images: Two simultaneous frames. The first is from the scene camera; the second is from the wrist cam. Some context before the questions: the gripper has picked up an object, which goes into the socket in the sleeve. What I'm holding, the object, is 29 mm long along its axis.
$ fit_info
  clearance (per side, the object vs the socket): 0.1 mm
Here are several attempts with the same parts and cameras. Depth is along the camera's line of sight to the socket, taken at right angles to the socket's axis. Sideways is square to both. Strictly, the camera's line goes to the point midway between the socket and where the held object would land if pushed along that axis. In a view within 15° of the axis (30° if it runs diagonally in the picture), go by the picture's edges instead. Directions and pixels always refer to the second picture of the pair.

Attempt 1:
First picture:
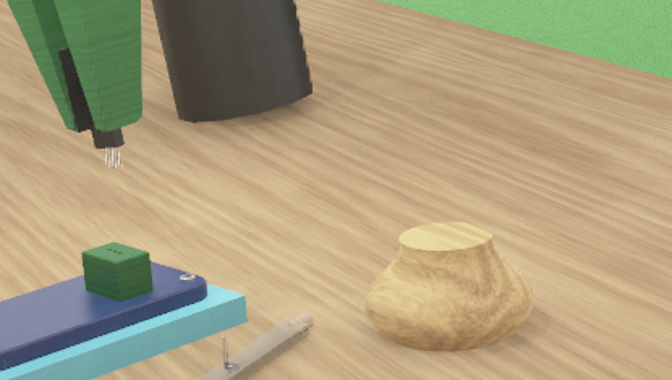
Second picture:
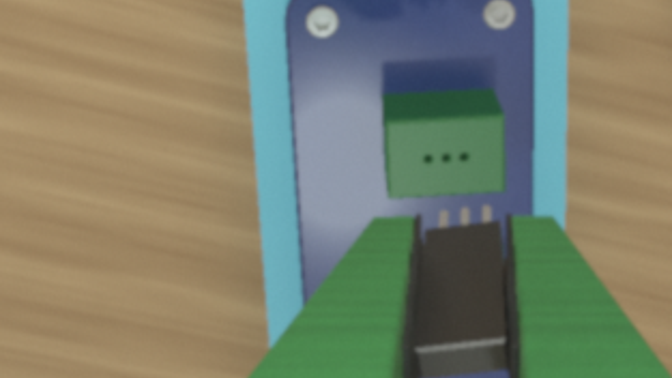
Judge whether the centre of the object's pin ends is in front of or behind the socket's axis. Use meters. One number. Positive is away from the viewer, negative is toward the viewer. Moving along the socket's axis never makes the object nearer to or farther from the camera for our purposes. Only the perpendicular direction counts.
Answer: -0.0032

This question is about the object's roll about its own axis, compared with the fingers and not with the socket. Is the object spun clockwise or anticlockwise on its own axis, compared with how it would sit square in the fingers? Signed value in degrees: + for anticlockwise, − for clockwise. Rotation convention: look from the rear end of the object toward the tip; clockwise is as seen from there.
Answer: +7

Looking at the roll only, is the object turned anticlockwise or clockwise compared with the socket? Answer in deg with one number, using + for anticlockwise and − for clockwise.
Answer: +7

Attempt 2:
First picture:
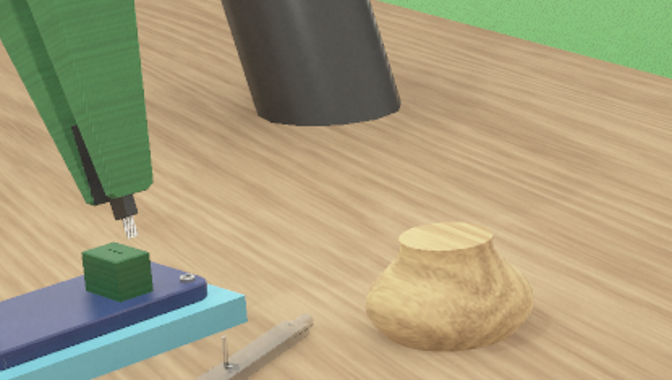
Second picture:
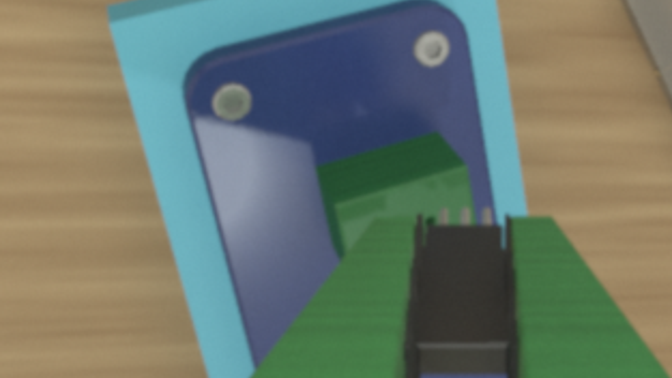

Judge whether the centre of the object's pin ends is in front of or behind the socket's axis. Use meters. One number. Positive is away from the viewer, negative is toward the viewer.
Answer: -0.0003

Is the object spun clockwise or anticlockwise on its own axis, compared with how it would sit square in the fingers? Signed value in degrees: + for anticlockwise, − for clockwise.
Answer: 0

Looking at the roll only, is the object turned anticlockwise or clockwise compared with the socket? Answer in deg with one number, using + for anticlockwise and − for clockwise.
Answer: -8
